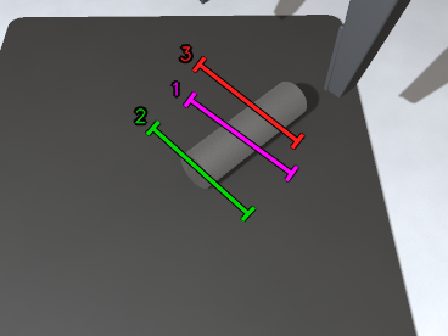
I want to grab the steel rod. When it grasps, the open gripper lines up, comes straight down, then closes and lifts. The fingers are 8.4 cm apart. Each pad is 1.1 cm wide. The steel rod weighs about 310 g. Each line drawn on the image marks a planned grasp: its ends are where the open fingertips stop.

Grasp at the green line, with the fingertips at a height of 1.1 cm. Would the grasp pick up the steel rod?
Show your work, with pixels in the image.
Open fingertips: [152, 128] and [248, 213]
Way in: clear.
The fingers overlap it by 1.3 cm from their tips.
Width at the pads: 2.4 cm
Once gripped, the pads press on it head-on.
Weight: about 310 g
Center of mass: [245, 132], 4.0 cm horizontally from the middle of where it's gripped
The pads can hold that.
Answer: Yes
